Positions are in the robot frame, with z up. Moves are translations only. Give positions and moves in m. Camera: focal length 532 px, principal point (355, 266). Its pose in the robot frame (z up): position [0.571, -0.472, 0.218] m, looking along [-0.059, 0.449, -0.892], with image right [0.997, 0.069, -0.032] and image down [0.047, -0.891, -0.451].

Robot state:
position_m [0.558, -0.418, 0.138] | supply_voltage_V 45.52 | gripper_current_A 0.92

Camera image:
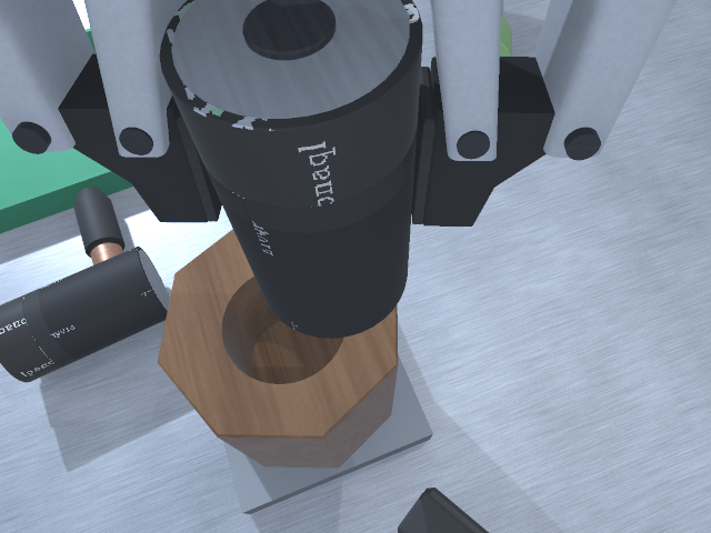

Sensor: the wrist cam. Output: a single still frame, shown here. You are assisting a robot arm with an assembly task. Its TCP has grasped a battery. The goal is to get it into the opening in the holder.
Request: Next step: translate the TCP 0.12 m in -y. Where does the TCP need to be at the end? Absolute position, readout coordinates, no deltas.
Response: [0.558, -0.538, 0.138]
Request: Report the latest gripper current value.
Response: 0.92 A
